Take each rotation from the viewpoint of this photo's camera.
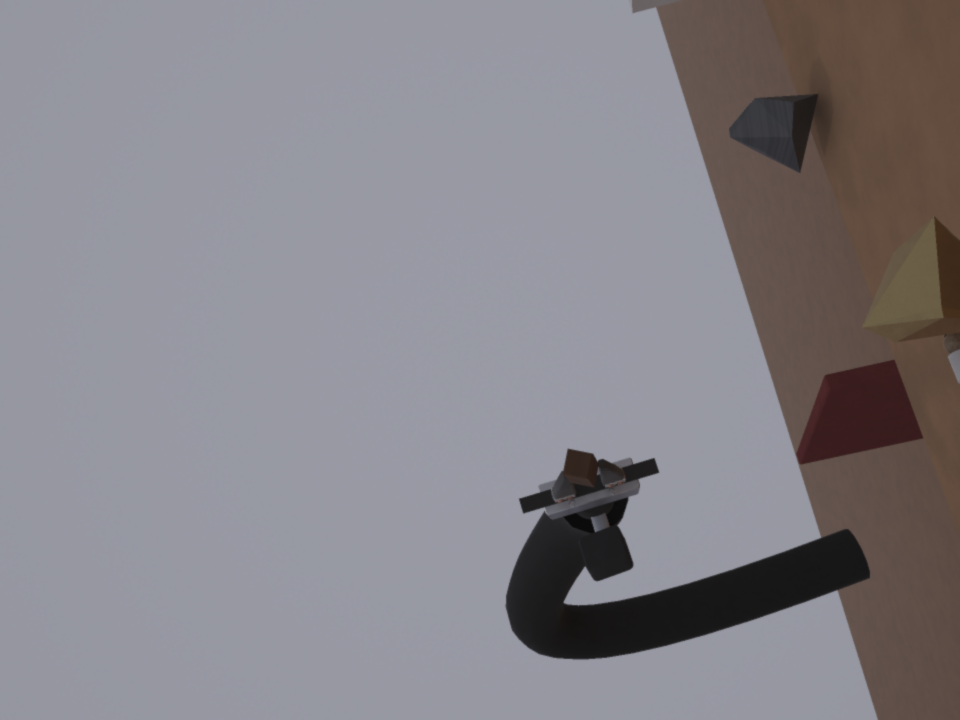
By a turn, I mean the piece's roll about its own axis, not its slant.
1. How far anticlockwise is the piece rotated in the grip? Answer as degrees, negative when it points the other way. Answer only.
-28
